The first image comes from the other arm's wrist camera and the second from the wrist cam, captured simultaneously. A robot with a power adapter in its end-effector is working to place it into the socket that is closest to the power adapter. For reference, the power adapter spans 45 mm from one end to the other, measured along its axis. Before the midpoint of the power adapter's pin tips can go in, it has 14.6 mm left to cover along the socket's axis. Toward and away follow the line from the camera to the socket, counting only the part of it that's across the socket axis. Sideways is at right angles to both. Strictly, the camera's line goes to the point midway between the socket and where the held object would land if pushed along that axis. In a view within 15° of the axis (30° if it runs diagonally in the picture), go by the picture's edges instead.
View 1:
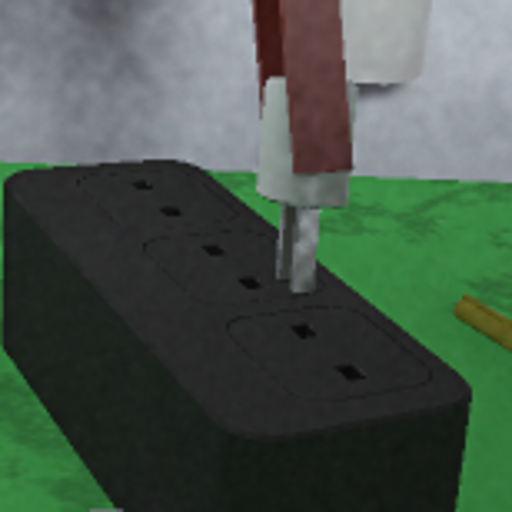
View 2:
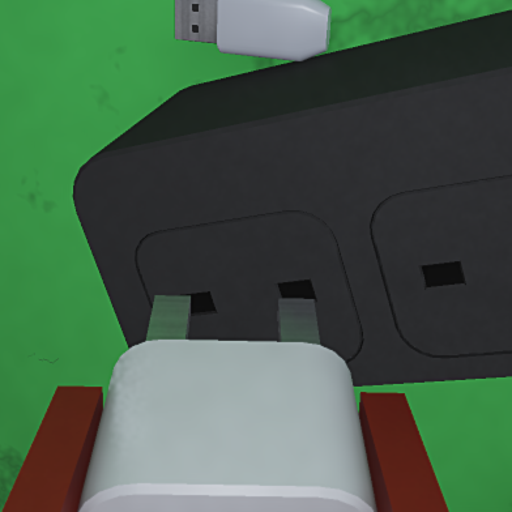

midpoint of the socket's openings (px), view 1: x=327, y=350
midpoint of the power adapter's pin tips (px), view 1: x=293, y=286
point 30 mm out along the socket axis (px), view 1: x=339, y=225
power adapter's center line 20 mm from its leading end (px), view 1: x=300, y=195
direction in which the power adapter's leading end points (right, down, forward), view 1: [-0.09, 0.99, 0.07]
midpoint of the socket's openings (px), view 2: x=245, y=298
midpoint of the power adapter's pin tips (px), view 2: x=234, y=304
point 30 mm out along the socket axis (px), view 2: x=194, y=399
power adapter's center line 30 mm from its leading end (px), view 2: x=230, y=439
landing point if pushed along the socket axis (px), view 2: x=255, y=263
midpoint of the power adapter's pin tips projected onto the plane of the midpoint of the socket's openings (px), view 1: x=287, y=346
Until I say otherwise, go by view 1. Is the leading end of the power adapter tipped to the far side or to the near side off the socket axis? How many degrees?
near side, 16°
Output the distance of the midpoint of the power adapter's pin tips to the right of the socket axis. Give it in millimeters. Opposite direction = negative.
-8.9
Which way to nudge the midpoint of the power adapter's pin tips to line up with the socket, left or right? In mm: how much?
right, 8.9 mm
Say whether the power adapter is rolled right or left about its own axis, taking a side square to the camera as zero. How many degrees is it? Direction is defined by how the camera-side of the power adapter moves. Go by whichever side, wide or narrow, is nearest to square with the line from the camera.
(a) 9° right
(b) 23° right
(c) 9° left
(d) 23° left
a
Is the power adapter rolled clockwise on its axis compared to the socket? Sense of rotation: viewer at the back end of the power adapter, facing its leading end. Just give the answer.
yes
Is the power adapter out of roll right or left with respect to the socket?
left
